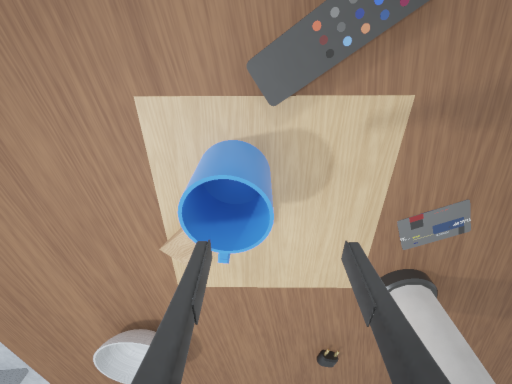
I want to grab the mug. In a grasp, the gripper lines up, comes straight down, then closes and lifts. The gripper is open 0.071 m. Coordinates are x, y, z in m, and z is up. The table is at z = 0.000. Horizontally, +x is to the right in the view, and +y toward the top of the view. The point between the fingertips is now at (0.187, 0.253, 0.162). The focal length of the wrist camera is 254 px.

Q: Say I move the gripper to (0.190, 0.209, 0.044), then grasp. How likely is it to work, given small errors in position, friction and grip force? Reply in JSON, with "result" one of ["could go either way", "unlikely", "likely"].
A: {"result": "likely"}
